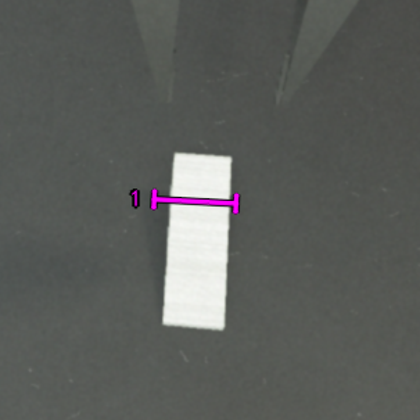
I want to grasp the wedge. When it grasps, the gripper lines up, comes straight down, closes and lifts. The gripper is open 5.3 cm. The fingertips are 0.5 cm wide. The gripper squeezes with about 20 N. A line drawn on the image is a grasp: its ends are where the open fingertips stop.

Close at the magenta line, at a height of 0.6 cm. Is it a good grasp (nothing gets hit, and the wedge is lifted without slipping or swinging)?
Yes.
